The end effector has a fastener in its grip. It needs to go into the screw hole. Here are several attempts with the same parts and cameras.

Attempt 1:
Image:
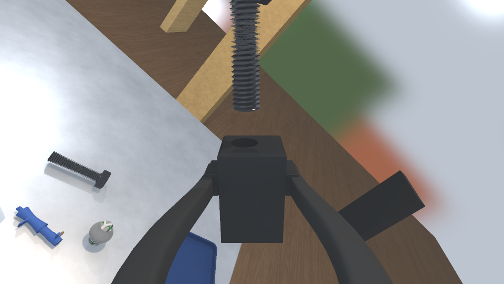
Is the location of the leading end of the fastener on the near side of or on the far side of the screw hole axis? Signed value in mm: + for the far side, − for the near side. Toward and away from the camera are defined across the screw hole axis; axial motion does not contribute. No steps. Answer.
-1.4
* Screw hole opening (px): (244, 142)
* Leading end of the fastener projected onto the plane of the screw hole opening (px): (246, 143)
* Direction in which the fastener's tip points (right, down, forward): [0.00, 0.93, 0.37]

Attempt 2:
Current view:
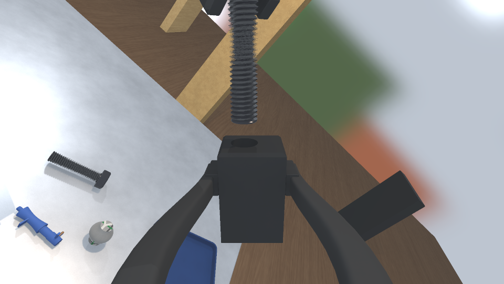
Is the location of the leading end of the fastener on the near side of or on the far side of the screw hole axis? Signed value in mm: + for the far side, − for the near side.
0.0
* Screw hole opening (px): (244, 142)
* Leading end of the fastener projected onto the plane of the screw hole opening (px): (244, 142)
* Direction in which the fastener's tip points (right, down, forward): [0.00, 0.94, 0.34]

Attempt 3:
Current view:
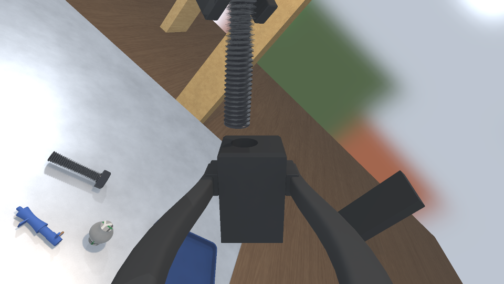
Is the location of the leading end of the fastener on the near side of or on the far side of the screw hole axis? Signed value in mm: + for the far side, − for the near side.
1.2
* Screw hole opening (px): (244, 142)
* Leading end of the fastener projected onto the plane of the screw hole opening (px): (237, 142)
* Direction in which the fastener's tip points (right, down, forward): [-0.06, 0.92, 0.40]

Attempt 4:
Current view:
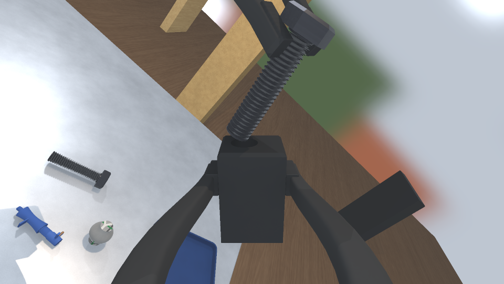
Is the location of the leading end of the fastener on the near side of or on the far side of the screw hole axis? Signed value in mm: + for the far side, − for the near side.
5.7
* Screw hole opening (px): (244, 142)
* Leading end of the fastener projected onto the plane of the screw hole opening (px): (237, 139)
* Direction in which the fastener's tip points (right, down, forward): [-0.52, 0.74, 0.43]

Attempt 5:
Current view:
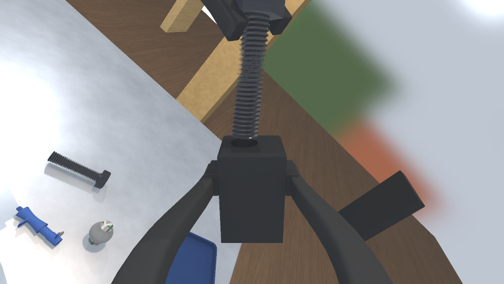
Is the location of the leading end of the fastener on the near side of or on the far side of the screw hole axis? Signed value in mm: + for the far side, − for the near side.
0.1
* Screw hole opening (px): (244, 142)
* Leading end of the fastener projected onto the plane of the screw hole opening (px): (244, 142)
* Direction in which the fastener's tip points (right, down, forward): [-0.10, 0.96, 0.26]

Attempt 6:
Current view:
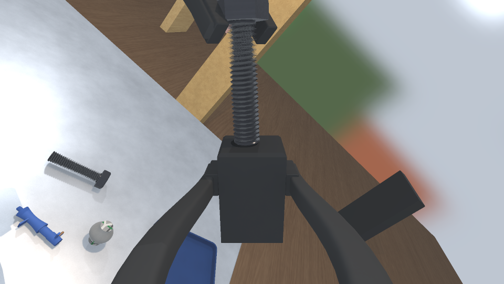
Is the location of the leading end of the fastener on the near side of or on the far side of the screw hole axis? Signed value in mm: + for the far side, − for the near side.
1.2
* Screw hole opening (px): (244, 142)
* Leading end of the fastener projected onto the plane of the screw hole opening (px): (246, 141)
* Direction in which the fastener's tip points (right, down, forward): [0.04, 0.94, 0.34]

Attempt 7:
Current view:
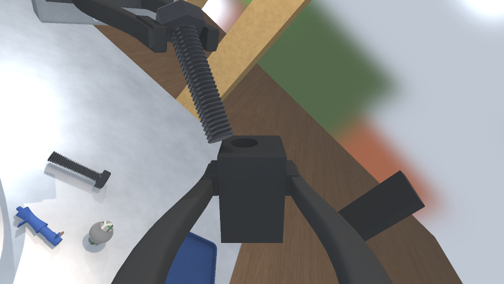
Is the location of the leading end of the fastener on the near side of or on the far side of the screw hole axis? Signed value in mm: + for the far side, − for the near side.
-10.0
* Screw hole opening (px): (244, 142)
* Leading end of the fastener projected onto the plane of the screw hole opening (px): (221, 149)
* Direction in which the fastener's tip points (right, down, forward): [0.35, 0.94, -0.08]
